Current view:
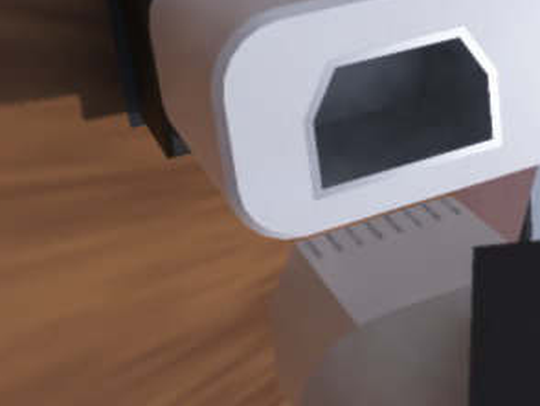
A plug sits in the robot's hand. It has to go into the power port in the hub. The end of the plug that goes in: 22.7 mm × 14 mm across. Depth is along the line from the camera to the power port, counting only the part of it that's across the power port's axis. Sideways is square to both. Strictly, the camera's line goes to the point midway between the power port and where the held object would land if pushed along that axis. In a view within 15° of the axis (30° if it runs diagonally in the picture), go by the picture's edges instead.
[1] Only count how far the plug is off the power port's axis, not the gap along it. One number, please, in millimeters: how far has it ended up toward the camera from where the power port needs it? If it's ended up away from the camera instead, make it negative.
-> +3 mm
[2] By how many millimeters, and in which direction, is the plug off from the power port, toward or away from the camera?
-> 3 mm toward the camera
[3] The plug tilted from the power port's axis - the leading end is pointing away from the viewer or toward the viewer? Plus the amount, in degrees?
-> Away, 1°
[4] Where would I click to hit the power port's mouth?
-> (404, 108)
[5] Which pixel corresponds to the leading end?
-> (381, 284)
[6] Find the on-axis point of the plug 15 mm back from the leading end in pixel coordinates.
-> (458, 370)
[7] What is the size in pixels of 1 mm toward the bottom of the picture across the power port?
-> 8.5
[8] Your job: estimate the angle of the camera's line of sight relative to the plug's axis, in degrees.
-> 37°
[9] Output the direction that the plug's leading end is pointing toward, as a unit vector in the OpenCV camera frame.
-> [-0.37, -0.21, 0.91]
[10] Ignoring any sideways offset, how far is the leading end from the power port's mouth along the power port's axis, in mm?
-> 23 mm
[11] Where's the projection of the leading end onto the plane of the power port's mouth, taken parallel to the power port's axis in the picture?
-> (298, 191)
